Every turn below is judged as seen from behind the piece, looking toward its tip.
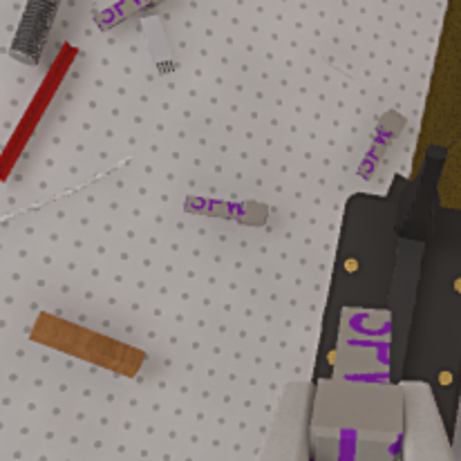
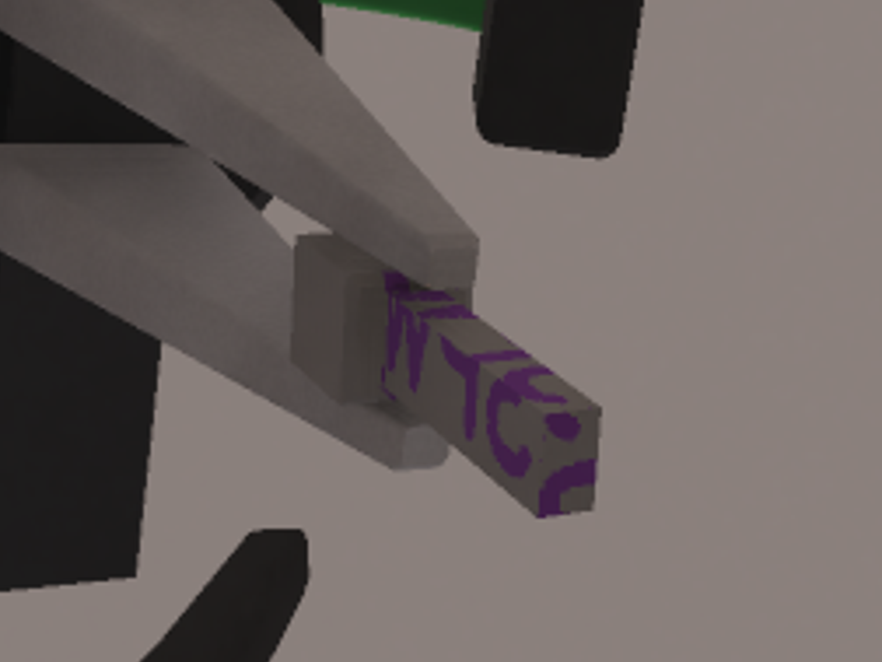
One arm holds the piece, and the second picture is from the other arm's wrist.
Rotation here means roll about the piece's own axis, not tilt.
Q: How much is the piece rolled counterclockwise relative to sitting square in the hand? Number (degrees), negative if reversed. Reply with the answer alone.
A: -4

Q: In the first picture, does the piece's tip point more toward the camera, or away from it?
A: away
